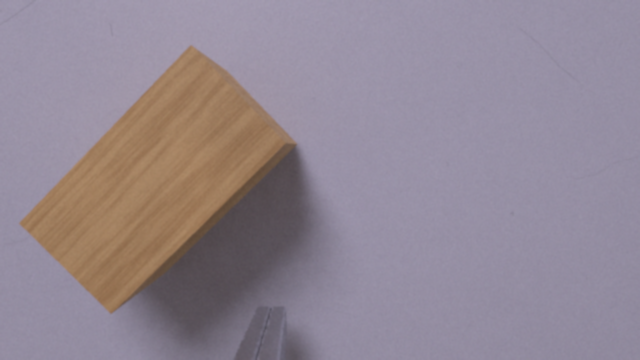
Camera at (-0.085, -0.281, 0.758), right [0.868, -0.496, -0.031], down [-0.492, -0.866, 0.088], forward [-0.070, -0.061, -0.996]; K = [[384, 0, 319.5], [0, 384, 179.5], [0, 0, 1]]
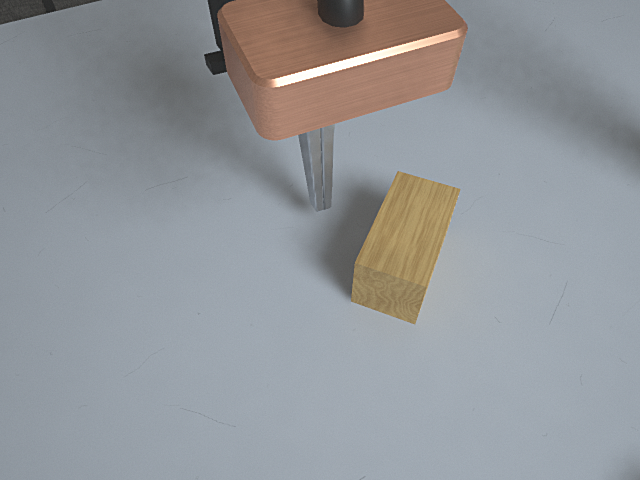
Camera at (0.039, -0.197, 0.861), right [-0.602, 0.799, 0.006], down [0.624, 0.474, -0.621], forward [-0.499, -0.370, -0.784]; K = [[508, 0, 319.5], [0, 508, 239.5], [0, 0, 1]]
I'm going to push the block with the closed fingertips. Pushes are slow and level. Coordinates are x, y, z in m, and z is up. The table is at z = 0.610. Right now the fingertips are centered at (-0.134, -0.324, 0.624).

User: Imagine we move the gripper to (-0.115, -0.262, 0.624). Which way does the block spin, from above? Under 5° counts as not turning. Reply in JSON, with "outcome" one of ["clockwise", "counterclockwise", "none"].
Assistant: {"outcome": "counterclockwise"}

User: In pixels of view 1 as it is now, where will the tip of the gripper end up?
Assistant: (230, 142)

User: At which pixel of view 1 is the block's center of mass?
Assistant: (176, 178)
